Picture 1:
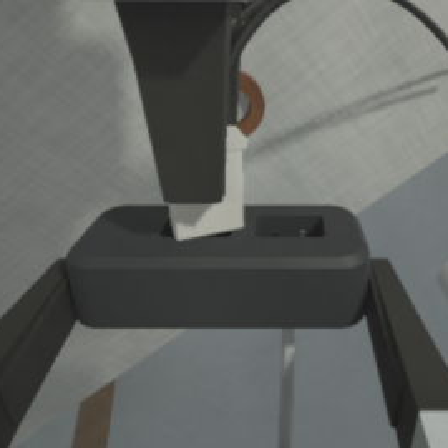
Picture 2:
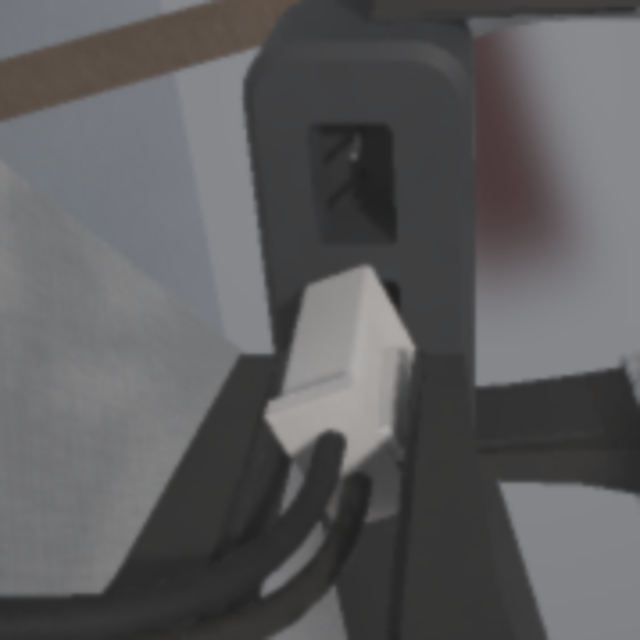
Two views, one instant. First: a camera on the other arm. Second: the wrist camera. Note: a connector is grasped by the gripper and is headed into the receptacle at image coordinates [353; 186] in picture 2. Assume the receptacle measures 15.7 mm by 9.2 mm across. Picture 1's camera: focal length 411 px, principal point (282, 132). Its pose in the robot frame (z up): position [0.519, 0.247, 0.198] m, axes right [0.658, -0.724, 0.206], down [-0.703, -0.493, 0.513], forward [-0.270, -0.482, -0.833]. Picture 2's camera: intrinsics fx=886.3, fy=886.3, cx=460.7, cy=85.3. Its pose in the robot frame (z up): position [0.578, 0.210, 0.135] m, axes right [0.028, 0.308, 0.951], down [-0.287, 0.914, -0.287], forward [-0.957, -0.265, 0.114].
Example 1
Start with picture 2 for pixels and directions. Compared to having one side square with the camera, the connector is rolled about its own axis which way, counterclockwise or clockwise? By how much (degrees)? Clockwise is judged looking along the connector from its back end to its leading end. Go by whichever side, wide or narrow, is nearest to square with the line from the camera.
31° counterclockwise
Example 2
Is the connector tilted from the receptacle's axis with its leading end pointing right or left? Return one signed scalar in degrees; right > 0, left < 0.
-2
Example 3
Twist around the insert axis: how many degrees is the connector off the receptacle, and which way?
22°, counterclockwise
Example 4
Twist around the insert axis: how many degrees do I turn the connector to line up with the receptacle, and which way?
22°, clockwise
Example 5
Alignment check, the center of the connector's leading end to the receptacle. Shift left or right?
Left
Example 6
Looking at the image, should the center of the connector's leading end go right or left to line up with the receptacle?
Left
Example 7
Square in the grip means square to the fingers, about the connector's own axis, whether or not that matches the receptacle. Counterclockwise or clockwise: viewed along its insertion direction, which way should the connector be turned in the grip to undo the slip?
It should be turned clockwise in the grip.
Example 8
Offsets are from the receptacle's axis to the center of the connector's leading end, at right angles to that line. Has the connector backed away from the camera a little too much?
Yes
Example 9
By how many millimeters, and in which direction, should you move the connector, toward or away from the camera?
18.1 mm toward the camera
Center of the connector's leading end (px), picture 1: (207, 224)
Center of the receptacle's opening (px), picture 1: (289, 225)
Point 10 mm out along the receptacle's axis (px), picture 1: (289, 185)
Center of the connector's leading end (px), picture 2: (363, 322)
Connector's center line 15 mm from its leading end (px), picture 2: (351, 415)
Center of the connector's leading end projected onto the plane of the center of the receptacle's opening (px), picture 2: (363, 320)
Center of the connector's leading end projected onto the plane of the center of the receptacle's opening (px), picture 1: (207, 226)
